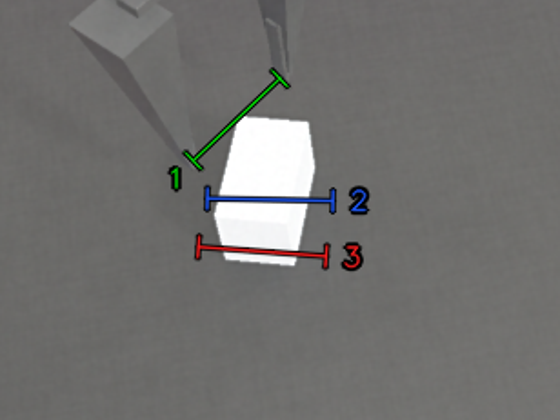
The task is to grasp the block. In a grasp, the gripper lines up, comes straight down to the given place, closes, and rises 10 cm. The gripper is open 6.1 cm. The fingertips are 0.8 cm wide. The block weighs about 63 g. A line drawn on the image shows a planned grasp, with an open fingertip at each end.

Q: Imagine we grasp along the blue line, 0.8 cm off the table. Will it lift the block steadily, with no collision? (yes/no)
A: yes
